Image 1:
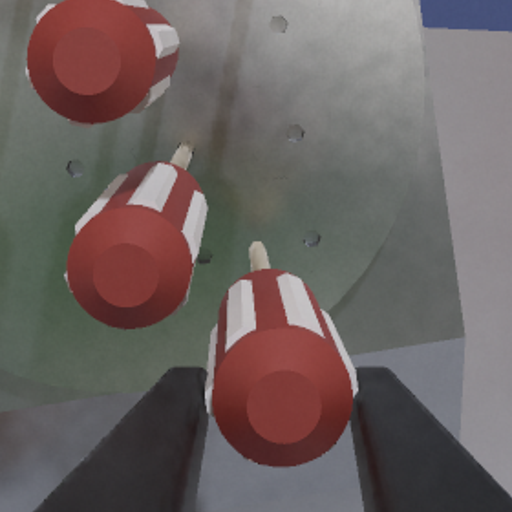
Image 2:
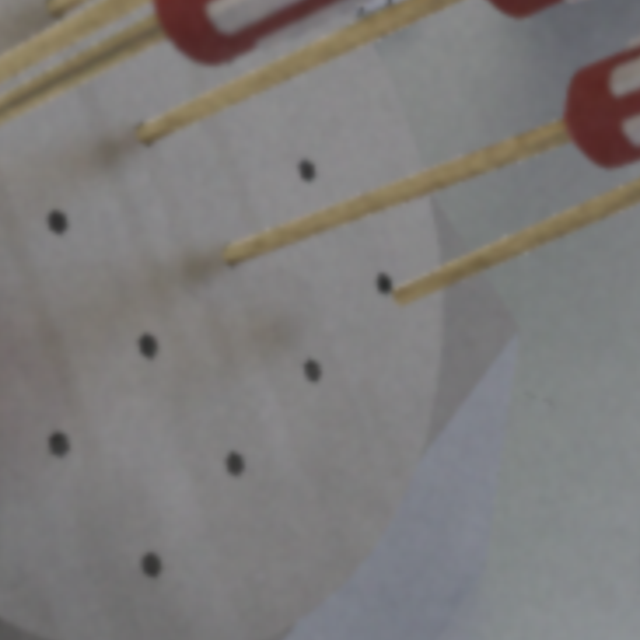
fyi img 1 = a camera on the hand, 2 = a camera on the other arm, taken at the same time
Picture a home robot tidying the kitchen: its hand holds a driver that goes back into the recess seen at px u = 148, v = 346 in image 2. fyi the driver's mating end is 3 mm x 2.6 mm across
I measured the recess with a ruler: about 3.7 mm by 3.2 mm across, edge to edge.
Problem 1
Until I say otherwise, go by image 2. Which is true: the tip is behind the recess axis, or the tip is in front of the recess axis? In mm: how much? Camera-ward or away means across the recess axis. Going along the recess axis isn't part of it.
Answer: behind, 37.0 mm
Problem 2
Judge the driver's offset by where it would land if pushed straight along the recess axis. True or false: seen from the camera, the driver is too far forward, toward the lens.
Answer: False
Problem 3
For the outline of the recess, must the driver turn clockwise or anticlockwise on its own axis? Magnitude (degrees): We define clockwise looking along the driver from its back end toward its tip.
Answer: Hard to tell from this view: somewhere between 5° anticlockwise and 33° anticlockwise. A closer look or another angle would help.
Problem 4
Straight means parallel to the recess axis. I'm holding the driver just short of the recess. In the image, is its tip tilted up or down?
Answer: Down
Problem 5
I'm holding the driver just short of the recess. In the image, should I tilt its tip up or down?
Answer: Up
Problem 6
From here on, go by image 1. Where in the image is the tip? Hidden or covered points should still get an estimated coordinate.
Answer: (257, 248)
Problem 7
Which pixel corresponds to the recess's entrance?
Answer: (75, 168)
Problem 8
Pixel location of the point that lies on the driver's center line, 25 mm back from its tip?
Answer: (260, 267)
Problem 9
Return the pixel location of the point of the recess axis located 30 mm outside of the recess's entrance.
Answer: (47, 191)
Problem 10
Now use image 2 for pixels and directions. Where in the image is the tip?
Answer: (398, 296)
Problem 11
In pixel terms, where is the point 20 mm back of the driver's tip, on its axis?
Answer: (499, 252)
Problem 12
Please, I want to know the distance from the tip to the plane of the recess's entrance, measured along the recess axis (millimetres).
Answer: 11.7 mm
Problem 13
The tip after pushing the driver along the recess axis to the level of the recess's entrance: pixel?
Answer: (341, 314)
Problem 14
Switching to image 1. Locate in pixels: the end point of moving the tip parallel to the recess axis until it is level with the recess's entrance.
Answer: (256, 236)
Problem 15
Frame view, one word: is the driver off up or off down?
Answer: down
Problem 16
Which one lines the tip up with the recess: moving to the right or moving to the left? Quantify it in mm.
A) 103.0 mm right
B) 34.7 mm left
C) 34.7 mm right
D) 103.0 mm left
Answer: B
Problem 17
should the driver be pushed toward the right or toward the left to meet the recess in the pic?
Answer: toward the left
